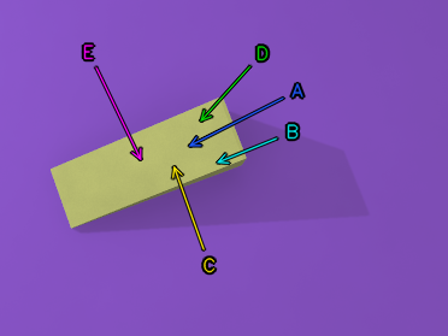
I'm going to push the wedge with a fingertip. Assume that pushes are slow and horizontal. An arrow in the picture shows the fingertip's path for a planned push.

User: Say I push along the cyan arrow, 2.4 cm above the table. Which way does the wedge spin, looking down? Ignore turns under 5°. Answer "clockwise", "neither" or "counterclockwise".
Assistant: clockwise
